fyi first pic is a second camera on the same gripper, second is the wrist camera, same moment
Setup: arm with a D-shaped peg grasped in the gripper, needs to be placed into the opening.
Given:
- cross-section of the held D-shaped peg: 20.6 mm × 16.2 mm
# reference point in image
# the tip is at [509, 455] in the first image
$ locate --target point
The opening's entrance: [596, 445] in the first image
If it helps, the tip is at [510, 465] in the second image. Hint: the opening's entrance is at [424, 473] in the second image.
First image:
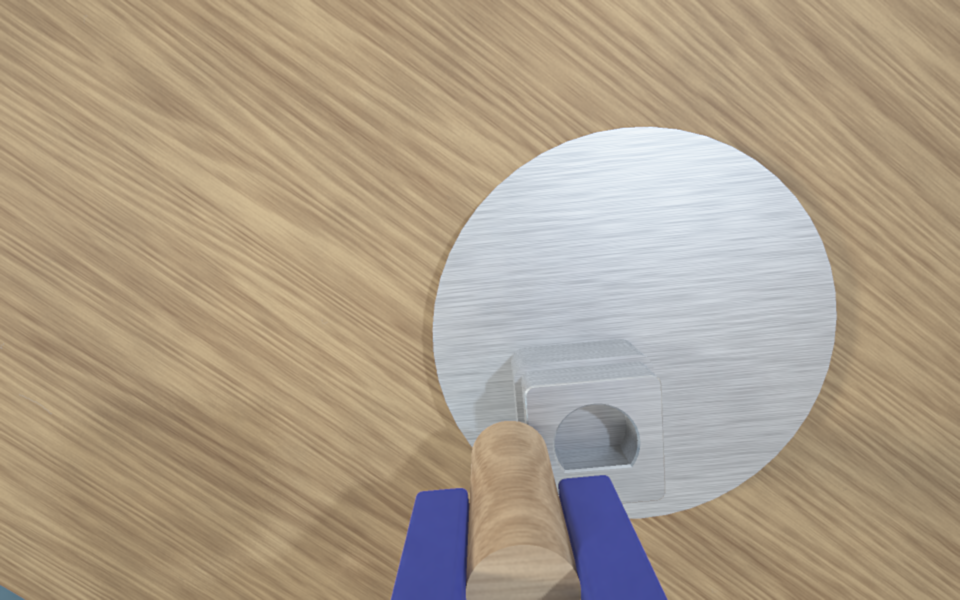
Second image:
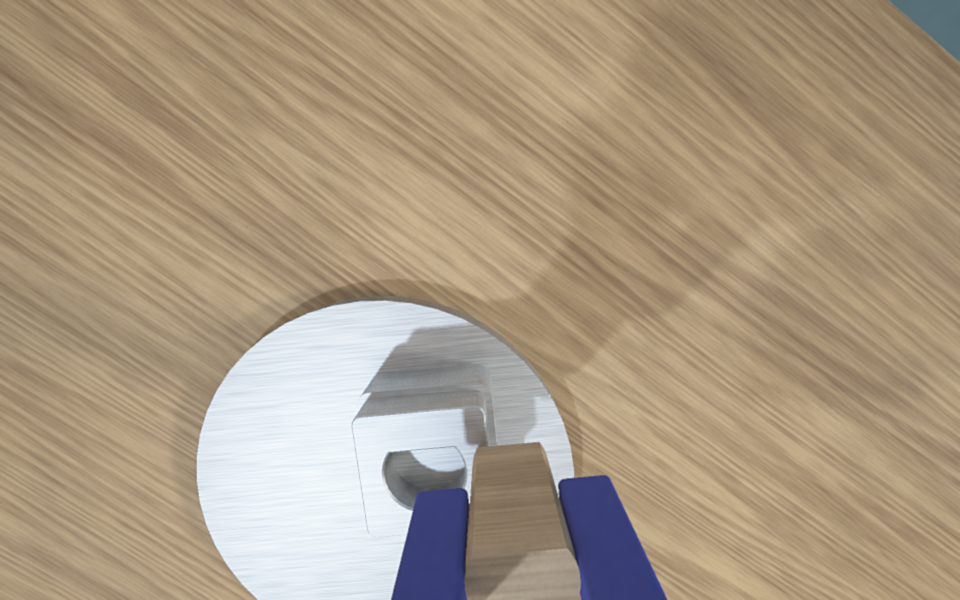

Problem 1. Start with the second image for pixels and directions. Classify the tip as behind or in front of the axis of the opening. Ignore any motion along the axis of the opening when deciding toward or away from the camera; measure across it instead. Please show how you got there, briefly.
The second image: tip at [510, 465], opening at [424, 473]
The first image: tip at [509, 455], opening at [596, 445]
Let g be the gap along the axis, d the offset away from the second image's camera, and s the offset to the right in the second image
s ≈ 23.2 mm
In the second image it looks -7.0 mm out along the axis: 0.5 g + 0.86 d - 0.14 s = -7.0
In the first image it looks -6.5 mm out along the axis: 0.48 g - 0.76 d - 0.44 s = -6.5
Solving: g = 0.4 mm, d = -4.6 mm
=> in front
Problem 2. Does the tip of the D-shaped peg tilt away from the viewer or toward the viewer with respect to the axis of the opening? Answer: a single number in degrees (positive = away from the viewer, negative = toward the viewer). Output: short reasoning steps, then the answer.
If it were straight, the D-shaped peg would be seen about 28° from end-on
It's seen about 25° from end-on
Its back end leans 28 - 25 = 3° toward the viewer, so its tip points away from the viewer
=> 3
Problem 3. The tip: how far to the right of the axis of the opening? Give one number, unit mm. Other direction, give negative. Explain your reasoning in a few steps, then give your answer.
Tip at [510, 465], opening at [424, 473]
Gap along the axis ≈ 0.5 mm
Pushed straight in, it lands at [510, 464]
Its miss has a component of 84.8 px to the right
Scale that way ≈ 3.65 px/mm
Offset = 84.8 / 3.65 = 23.2 mm
=> 23.2
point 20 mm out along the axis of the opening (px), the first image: [615, 484]
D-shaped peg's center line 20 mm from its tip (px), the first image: [514, 501]
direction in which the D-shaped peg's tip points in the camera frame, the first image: [0.01, -0.22, 0.97]
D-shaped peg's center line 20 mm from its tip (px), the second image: [514, 503]
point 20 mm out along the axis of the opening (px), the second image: [414, 518]
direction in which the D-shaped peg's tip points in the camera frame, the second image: [0.01, -0.12, 0.99]
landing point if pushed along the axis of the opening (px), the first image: [509, 454]
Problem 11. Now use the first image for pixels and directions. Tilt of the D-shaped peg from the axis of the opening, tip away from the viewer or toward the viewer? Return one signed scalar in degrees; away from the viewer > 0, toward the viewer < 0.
-3
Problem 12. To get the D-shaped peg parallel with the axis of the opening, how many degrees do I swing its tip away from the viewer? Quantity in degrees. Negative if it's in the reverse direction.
3
